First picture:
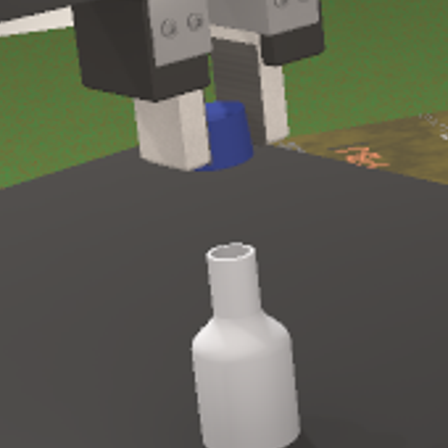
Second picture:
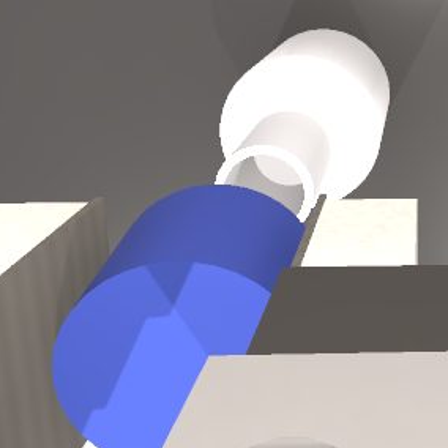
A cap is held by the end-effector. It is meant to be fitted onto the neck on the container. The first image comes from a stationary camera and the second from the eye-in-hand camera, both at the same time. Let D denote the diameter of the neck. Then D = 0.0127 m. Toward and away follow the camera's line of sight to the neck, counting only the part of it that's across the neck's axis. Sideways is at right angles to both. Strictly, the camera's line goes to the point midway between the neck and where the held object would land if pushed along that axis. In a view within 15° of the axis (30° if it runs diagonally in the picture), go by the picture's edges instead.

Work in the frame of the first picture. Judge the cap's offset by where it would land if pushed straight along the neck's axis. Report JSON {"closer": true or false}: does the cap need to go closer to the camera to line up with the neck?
{"closer": false}

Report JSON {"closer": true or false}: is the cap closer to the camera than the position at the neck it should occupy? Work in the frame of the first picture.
{"closer": true}

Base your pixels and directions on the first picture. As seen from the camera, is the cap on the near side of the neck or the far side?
near

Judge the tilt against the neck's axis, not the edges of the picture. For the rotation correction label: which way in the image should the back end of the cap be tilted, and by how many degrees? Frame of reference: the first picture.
Right, 5°
